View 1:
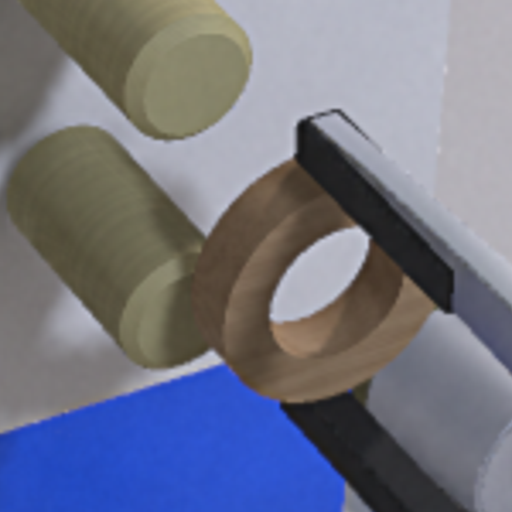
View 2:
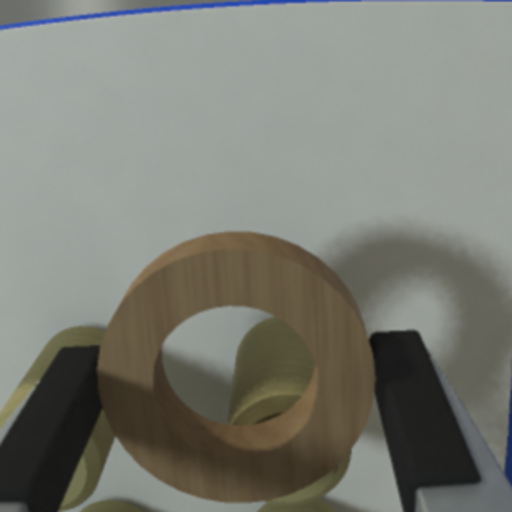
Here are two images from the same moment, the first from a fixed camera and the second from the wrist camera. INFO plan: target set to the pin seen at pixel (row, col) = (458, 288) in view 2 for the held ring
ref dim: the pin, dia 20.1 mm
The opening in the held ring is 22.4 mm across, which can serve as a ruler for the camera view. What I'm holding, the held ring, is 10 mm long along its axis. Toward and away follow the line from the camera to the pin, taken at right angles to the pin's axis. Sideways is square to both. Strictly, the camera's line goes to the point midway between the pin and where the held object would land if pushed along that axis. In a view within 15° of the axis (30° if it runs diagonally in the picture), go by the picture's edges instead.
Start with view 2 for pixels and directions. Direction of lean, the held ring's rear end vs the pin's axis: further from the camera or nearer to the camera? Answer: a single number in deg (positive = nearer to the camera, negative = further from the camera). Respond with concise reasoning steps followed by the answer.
If it were straight, the held ring would be seen about 23° from end-on
It's seen about 23° from end-on
Its rear end leans 23 - 23 = 0°
Answer: 0

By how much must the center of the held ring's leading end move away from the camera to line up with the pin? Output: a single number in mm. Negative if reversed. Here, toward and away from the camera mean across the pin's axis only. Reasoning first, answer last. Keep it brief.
View 2: leading end at (238, 356), pin at (288, 458)
View 1: leading end at (303, 257), pin at (187, 319)
Let g be the gap along the axis, d the offset away from view 2's camera, and s the offset to the right in view 2
s ≈ -8.0 mm
In view 2 it looks -14.8 mm out along the axis: 0.5 g + 0.87 d + 0.05 s = -14.8
In view 1 it looks 4.4 mm out along the axis: 0.72 g - 0.43 d + 0.53 s = 4.4
Solving: g = 1.6 mm, d = -17.5 mm
Answer: 17.5
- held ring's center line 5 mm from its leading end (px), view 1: (321, 275)
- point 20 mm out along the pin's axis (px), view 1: (256, 396)
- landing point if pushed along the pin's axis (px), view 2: (239, 352)
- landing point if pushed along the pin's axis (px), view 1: (298, 251)
